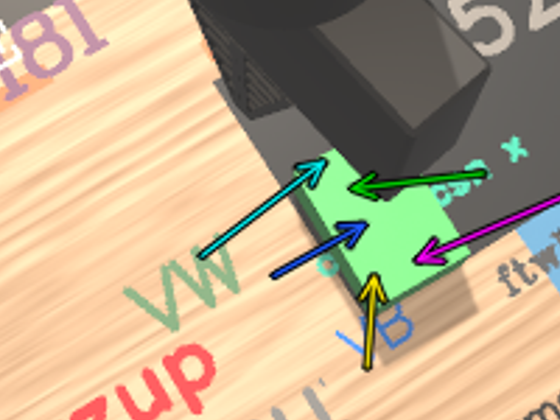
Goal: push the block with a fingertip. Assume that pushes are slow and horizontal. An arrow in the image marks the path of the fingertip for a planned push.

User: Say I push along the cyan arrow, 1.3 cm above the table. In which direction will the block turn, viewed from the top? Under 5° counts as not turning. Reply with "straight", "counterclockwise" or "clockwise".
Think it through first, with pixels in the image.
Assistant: The push goes from (201, 256) to (322, 162).
In the image, it goes mostly right.
The center of mass is at (378, 218).
The push's line passes above the center of mass.
Pushing right, above the center of mass, turns it clockwise.
Answer: clockwise
